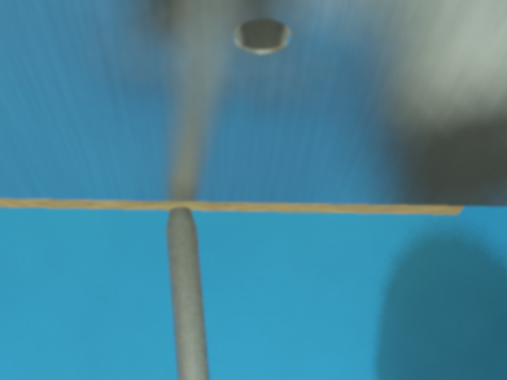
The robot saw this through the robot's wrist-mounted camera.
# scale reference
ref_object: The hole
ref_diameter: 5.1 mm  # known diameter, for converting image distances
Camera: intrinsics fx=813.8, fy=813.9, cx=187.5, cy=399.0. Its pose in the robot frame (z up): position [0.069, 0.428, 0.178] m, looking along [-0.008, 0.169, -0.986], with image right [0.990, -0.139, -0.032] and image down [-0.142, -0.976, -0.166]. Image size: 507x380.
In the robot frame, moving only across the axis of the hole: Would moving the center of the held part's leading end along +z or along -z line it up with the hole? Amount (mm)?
+z, 42.3 mm
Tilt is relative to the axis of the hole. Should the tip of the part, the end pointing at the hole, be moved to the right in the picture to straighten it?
Yes
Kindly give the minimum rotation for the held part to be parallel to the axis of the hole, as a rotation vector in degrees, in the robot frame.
[0, 0, -6]
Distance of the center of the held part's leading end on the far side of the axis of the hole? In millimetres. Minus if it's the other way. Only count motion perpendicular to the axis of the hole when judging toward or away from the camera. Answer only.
42.5
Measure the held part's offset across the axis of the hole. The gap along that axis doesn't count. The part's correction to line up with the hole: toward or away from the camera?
Toward
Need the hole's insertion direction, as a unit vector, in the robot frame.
[0.17, 0.99, 0.00]
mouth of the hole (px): [262, 36]
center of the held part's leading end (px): [179, 211]
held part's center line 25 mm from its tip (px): [193, 376]
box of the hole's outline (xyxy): [236, 20, 288, 52]
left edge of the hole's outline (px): [235, 36]
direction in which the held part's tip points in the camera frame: [-0.08, -0.98, 0.16]
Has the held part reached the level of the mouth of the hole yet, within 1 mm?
yes
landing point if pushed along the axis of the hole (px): [180, 208]
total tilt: 6 deg
